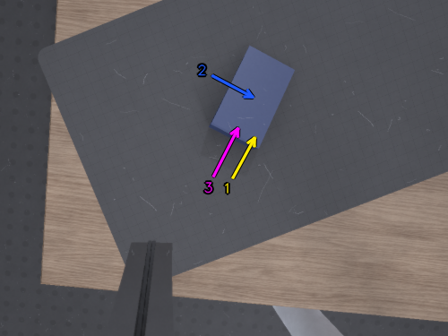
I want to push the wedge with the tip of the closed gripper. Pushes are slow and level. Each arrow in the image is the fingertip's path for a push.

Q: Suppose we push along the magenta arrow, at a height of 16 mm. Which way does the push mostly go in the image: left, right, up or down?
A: up

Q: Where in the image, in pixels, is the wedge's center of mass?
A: (247, 107)

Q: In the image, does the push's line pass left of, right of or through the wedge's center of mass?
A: Through it

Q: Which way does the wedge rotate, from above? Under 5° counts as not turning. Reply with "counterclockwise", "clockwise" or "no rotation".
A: no rotation
